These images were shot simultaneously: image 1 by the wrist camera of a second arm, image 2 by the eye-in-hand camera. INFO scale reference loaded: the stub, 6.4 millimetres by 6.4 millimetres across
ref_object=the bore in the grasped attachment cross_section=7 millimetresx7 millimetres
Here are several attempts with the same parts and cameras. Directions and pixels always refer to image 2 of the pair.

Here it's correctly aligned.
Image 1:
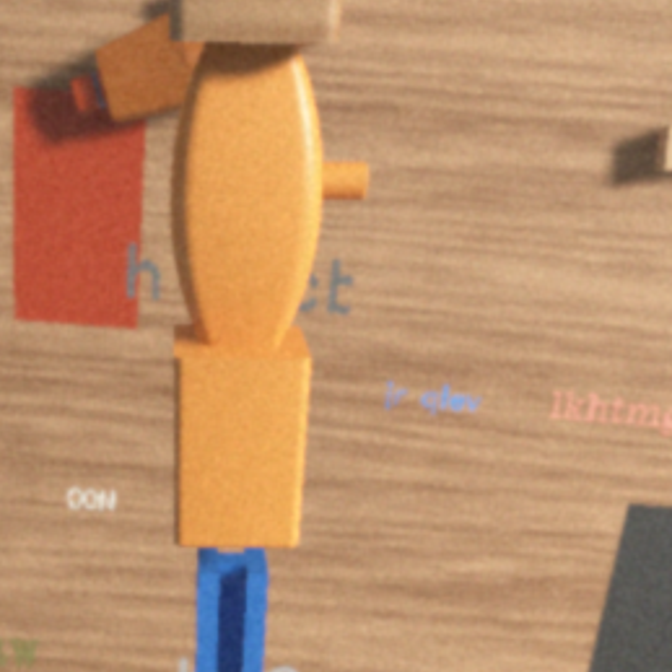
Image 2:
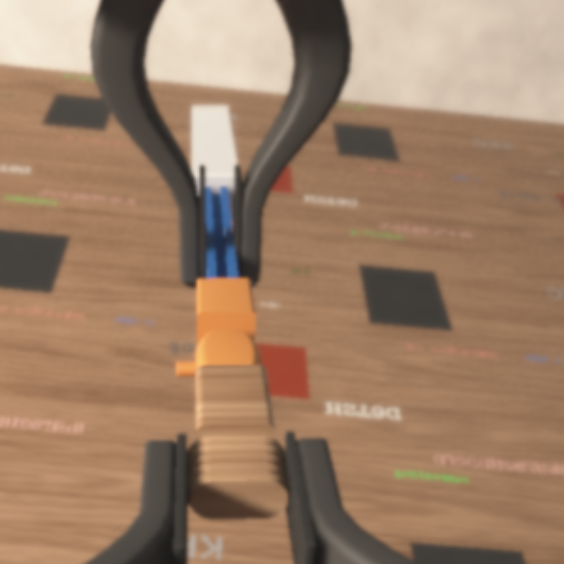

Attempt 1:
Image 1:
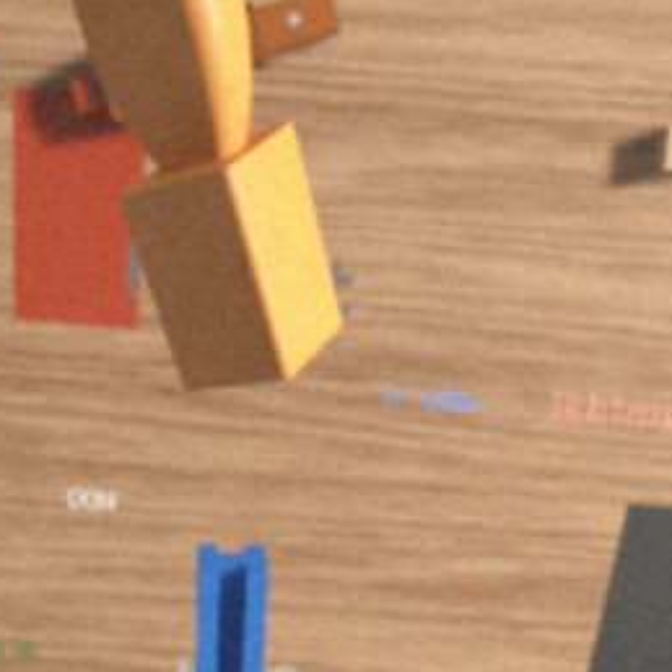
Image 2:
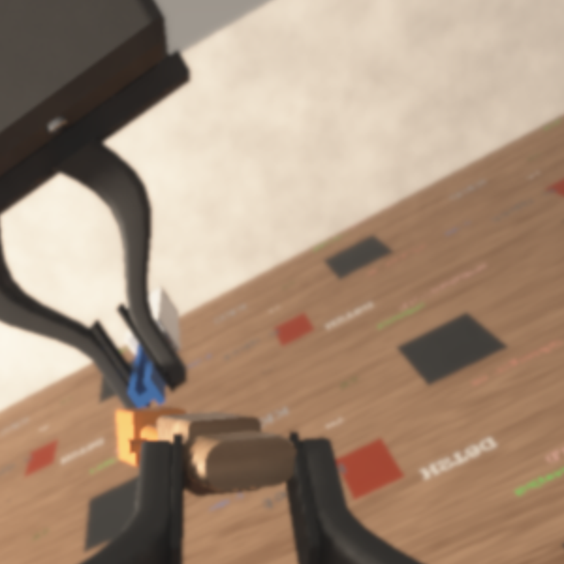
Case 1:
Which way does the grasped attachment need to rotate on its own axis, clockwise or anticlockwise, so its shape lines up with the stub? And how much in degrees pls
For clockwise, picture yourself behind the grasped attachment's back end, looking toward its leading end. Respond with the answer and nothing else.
Anticlockwise, 32°

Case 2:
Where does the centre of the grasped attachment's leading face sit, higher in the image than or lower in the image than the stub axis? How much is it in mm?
Lower, 3.3 mm

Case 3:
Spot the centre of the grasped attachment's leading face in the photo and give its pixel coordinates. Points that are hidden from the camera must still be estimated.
(142, 432)

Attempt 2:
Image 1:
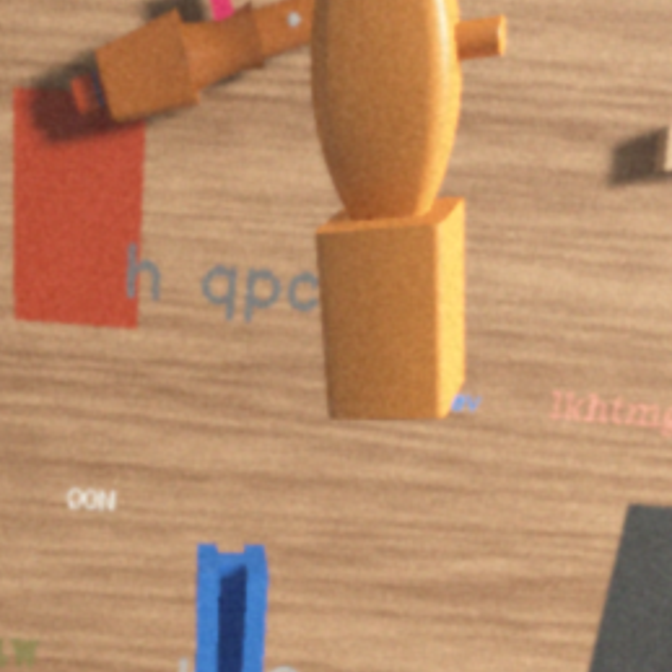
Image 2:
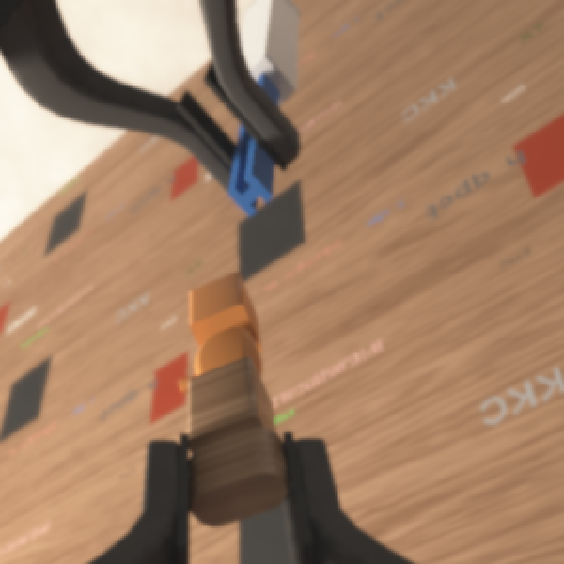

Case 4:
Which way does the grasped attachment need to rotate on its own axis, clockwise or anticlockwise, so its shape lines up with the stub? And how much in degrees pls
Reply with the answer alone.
Anticlockwise, 21°

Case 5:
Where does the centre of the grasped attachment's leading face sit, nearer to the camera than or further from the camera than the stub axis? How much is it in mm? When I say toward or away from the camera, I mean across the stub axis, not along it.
Further, 18.2 mm

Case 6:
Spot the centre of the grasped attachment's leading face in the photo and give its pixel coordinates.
(223, 303)

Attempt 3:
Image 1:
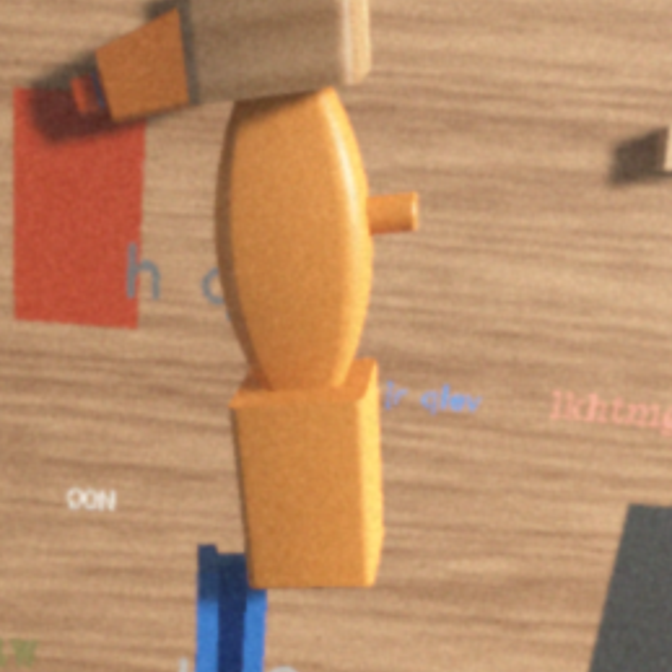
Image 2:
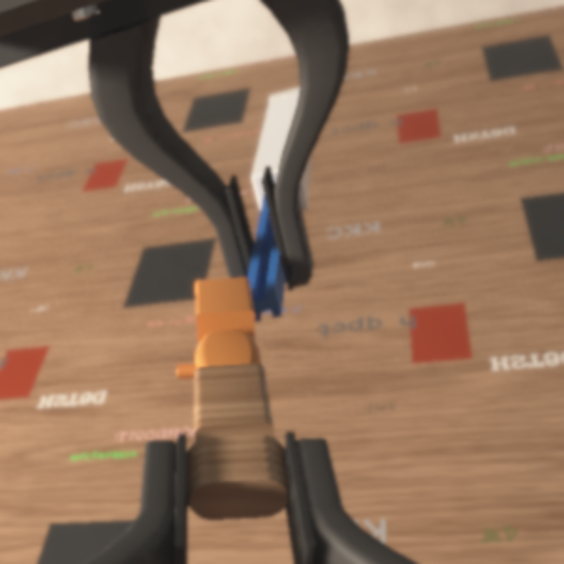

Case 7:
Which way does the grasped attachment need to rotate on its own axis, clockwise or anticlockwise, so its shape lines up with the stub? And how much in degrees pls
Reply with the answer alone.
Anticlockwise, 13°

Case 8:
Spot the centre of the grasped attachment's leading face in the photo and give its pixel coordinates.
(223, 303)

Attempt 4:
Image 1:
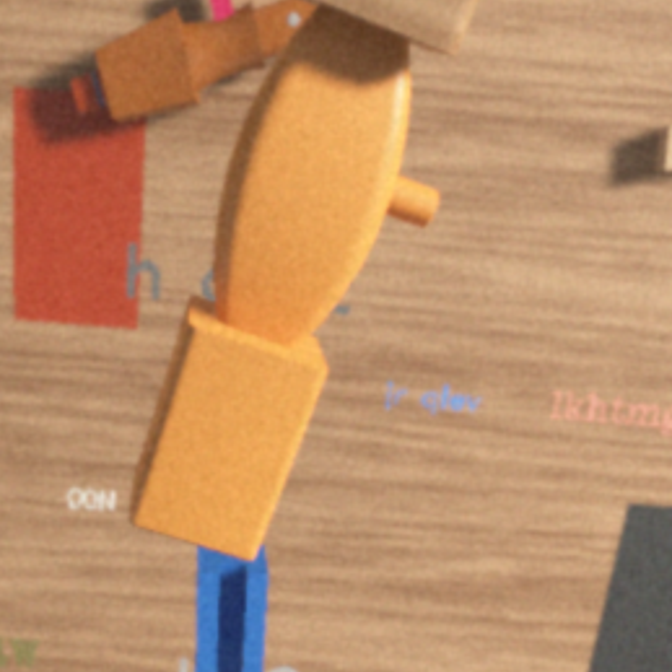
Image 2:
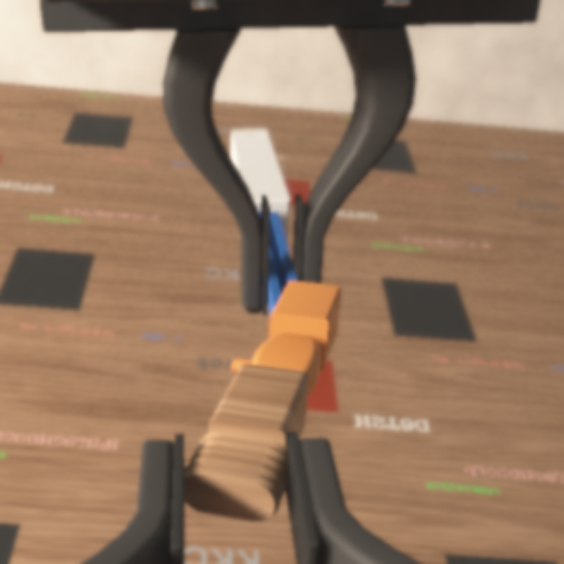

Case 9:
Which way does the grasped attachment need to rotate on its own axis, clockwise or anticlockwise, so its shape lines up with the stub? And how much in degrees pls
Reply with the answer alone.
Anticlockwise, 1°

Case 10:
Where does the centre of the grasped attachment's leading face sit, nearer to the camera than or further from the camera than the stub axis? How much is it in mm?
Nearer, 4.7 mm

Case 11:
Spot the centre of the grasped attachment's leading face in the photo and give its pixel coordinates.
(313, 308)
